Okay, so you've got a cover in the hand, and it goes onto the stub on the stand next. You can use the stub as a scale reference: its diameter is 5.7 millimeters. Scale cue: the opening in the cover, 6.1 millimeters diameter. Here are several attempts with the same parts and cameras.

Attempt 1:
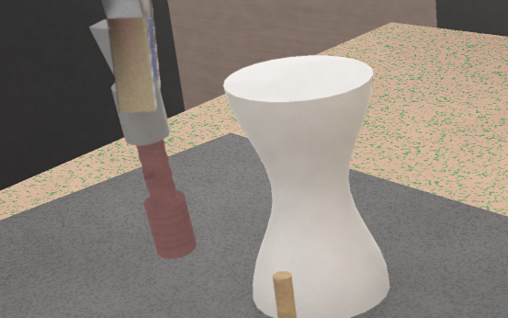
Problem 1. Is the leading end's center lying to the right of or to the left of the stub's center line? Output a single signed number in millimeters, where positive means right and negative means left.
-29
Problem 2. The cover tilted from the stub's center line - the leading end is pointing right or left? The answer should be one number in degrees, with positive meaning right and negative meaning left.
4
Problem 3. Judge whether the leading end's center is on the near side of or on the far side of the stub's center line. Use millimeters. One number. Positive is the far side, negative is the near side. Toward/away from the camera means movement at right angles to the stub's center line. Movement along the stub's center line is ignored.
8
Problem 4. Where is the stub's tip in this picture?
(282, 275)
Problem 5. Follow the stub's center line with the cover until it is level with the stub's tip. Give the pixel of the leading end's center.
(181, 278)

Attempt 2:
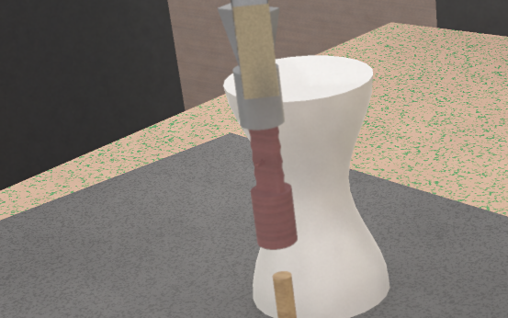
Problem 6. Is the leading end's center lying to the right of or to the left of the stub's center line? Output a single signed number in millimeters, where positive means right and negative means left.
0
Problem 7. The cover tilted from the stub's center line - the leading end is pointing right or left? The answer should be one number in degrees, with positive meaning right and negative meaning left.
0
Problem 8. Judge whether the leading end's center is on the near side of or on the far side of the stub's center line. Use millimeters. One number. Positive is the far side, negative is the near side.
0
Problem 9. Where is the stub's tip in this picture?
(282, 275)
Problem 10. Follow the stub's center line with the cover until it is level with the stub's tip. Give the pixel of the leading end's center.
(282, 275)

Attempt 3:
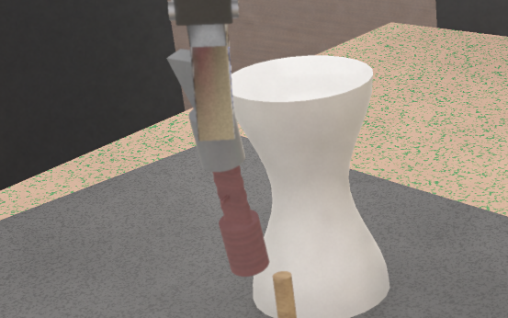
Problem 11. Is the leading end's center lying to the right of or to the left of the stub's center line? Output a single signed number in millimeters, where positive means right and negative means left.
-9
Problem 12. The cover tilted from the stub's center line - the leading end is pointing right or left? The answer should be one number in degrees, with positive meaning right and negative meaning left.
5
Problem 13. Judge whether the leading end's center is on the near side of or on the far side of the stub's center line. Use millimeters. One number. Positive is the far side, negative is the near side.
7
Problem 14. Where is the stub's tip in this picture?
(282, 275)
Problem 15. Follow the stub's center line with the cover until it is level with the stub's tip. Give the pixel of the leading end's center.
(250, 268)

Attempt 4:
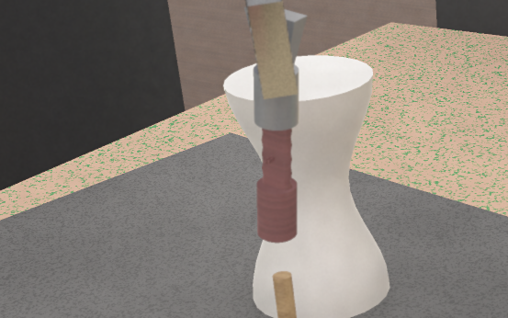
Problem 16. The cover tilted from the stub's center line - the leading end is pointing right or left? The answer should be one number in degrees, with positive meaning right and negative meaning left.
-6
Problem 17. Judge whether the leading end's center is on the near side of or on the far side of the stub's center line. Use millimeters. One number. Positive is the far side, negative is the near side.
7
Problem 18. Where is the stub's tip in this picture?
(282, 275)
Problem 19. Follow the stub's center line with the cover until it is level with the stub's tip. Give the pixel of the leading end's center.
(281, 264)

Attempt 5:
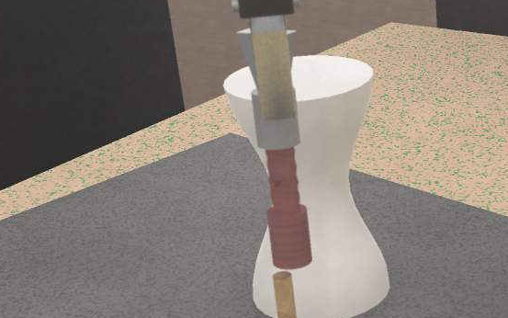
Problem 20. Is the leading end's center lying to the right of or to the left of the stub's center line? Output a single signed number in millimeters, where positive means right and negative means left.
4
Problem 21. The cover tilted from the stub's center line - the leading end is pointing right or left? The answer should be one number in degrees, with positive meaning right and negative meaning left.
0
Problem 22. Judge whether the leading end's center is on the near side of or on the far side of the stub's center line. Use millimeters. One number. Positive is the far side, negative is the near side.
2
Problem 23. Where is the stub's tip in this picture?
(282, 275)
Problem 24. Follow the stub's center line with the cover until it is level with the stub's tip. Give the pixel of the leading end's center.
(293, 270)

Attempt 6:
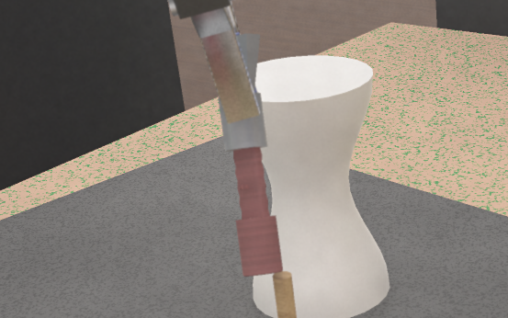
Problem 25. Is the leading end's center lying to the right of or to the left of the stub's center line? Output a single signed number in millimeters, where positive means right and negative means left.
-5
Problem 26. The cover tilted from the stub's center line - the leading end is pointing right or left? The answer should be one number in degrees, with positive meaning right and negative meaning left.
0
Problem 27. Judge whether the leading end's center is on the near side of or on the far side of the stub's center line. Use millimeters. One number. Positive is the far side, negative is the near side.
-2
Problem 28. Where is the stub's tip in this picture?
(282, 275)
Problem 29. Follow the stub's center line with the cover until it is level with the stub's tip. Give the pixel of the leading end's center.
(264, 280)
